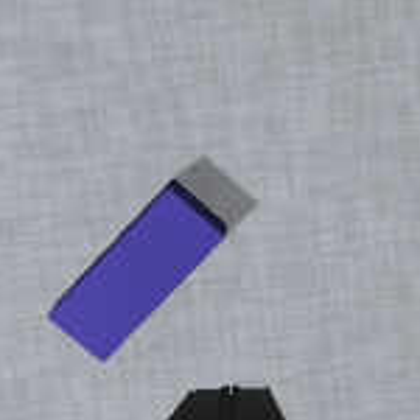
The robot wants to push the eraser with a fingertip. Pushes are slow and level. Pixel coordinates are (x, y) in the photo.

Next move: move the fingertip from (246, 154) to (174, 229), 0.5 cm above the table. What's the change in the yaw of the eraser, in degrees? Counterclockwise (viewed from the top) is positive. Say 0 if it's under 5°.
0
